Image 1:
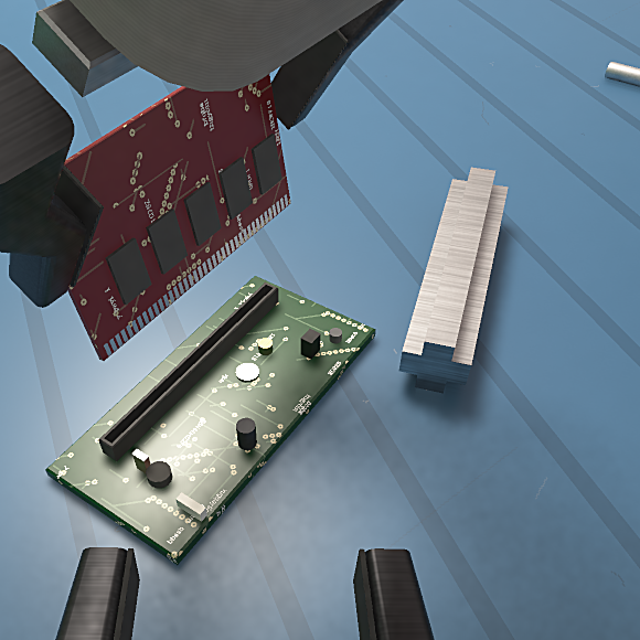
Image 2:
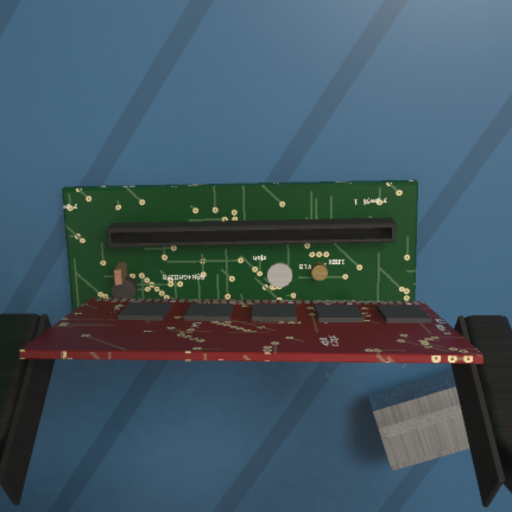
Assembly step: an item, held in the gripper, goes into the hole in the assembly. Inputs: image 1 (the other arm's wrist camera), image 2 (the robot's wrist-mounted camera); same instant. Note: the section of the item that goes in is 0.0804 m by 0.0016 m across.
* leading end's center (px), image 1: [204, 274]
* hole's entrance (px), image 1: [195, 356]
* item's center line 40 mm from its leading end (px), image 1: [164, 135]
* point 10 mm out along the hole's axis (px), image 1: [192, 334]
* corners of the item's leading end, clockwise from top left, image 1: [104, 355], [283, 205], [287, 206], [108, 357]
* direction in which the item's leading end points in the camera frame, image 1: [0.19, 0.68, 0.71]
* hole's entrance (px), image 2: [251, 235]
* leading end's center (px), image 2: [256, 302]
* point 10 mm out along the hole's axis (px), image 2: [250, 245]
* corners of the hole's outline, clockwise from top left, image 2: [111, 232], [391, 227], [391, 238], [111, 243]
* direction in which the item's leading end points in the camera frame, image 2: [0.01, -0.04, 1.00]
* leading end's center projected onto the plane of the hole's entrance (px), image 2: [258, 258]
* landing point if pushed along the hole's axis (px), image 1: [216, 361]

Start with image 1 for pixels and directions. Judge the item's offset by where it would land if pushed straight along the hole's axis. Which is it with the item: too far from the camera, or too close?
Too close to the camera, 4 mm.

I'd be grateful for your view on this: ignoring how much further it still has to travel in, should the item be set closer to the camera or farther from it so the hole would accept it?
farther

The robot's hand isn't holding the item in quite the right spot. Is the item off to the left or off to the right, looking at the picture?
It's off to the right.

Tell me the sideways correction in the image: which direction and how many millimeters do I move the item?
Left, 6 mm

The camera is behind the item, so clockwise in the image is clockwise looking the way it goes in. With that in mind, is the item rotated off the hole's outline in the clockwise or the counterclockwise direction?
It's rotated off in the clockwise direction.

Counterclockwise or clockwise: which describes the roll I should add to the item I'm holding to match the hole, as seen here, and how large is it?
Counterclockwise, 1.5°.

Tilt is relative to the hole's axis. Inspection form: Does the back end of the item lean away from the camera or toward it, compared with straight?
The back end leans 7.0° away from the camera.

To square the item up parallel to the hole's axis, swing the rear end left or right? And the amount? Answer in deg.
right, 7.0 deg

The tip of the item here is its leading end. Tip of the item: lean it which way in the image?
Left

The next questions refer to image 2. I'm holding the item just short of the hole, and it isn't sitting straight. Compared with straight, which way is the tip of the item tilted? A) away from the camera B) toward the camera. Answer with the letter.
A

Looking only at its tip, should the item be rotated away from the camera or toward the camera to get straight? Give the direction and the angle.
Toward the camera, 9.8°
